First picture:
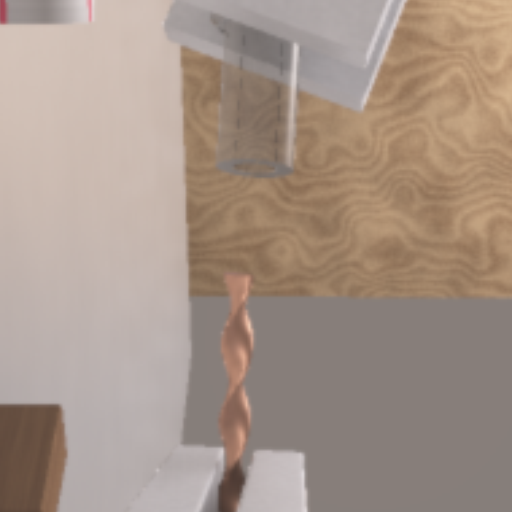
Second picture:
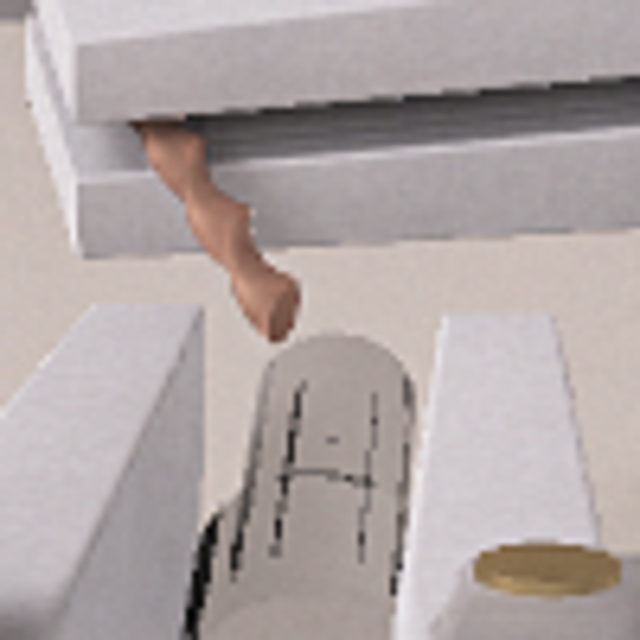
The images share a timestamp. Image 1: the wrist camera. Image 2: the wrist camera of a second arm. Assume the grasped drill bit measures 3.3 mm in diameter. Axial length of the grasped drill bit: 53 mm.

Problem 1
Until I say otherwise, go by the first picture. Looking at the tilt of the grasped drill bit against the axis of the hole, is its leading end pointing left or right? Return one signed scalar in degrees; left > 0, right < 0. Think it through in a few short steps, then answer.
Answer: Leading end at (238, 274)
20 mm back along its center line: (233, 463)
If it were straight, that would be at (226, 473)
The difference has a component of 6.4 px right
At about 9.92 px/mm, that's 6.4 / 9.92 = 0.6 mm
Its tail end leans asin(0.6 / 20) = 2° that way, so its leading end points left
So: 2
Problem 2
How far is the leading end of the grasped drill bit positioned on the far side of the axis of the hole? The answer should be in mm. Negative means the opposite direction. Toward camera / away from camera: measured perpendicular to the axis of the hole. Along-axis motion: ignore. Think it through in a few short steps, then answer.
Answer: The first picture: leading end at (238, 274), hole at (254, 168)
The second picture: leading end at (283, 316), hole at (336, 401)
Let g be the gap along the axis, d the offset away from the first picture's camera, and s the offset to the right in the first picture
s ≈ -0.9 mm
In the first picture it looks 10.7 mm out along the axis: 0.97 g + 0.23 d = 10.7
In the second picture it looks -3.2 mm across the axis (right is positive): -0.99 d - 0.16 s = -3.2
Solving: g = 10.2 mm, d = 3.4 mm
So: 3.4
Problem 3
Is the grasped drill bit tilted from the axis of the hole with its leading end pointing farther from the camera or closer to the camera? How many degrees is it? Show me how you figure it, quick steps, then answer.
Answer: If it were straight, the grasped drill bit would be seen about 81° from end-on
It's seen about 103° from end-on
Its tail end leans 103 - 81 = 22° farther from the camera, so its leading end points closer to the camera
So: Closer, 22 degrees
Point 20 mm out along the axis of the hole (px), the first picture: (242, 368)
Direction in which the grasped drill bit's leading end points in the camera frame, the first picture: [0.05, -0.97, -0.25]
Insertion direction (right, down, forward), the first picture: [0.05, -0.99, 0.13]
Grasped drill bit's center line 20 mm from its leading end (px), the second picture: (173, 144)
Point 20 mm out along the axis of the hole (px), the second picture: (360, 209)
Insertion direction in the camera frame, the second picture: [0.02, 0.44, -0.90]
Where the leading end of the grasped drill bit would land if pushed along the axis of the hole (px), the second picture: (267, 419)
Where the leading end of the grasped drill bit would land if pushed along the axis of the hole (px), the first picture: (245, 175)
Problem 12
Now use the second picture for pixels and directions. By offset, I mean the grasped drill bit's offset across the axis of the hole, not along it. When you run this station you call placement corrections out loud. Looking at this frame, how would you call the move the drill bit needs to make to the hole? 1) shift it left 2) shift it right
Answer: 2
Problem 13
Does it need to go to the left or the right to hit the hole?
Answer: right
